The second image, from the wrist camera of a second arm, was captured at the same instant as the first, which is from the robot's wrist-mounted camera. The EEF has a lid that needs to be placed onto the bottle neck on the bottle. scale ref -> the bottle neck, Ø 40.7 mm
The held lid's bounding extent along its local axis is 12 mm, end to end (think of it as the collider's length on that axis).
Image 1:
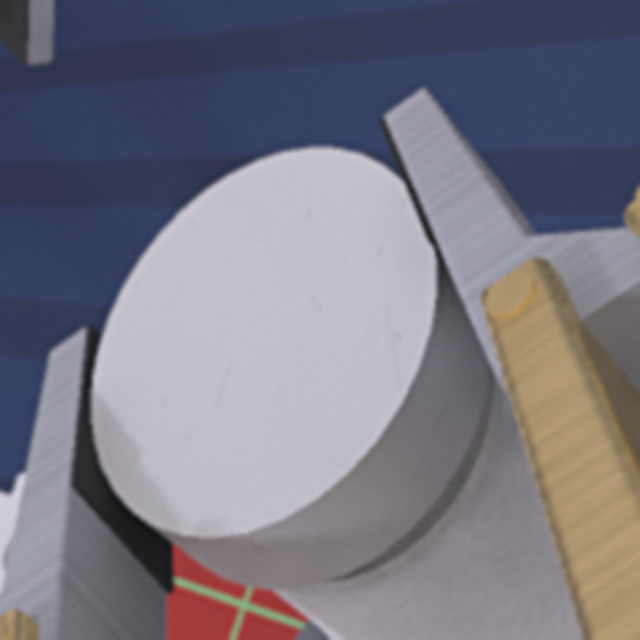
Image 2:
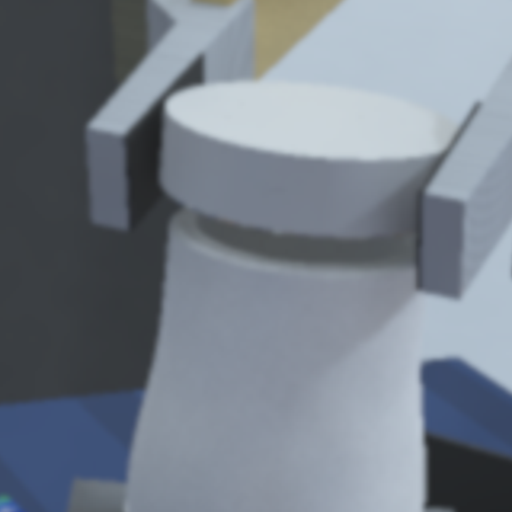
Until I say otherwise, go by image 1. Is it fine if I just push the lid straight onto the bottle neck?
Yes. It's lined up and straight, so push it straight on.
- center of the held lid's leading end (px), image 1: [311, 376]
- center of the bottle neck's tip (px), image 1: [339, 401]
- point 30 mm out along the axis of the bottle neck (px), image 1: [189, 260]
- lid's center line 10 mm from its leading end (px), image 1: [262, 330]
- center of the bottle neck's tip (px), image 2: [302, 229]
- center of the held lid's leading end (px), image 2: [306, 192]
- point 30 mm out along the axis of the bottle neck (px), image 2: [321, 40]
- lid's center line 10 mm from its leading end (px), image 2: [313, 129]
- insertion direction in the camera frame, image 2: [-0.09, 0.96, 0.25]
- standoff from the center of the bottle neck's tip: 6 mm
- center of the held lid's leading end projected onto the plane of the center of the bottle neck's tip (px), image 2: [302, 229]
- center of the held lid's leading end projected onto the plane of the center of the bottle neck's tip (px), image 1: [339, 402]
